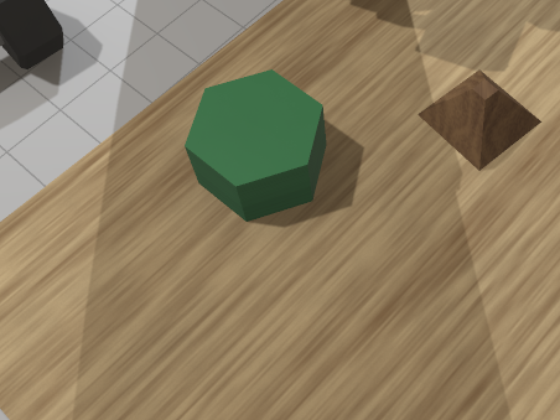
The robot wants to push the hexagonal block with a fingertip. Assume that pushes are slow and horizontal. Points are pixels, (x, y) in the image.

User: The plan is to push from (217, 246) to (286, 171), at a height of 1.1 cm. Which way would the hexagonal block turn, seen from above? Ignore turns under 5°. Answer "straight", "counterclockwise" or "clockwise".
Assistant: counterclockwise
